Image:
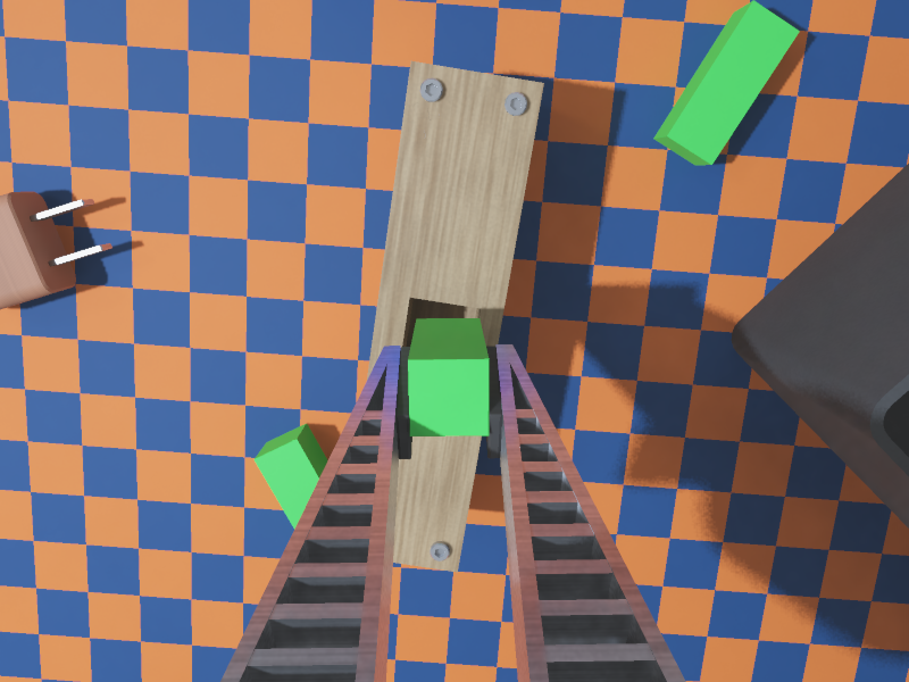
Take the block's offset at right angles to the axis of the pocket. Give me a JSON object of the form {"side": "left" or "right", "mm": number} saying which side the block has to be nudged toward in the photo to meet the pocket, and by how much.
{"side": "left", "mm": 2.3}

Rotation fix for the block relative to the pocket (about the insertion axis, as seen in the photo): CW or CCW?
CW
